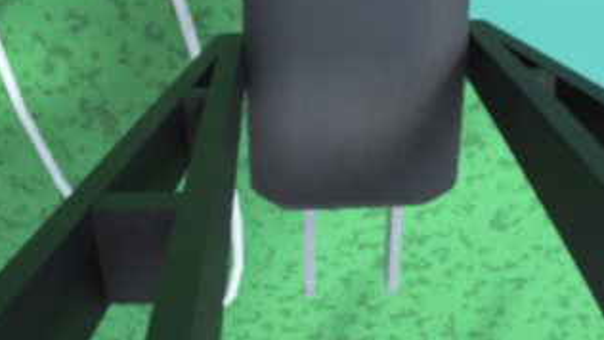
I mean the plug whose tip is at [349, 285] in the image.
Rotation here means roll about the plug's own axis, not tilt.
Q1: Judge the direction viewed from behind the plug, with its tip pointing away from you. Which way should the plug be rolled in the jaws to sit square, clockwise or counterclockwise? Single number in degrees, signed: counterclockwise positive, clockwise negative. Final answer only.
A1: 0
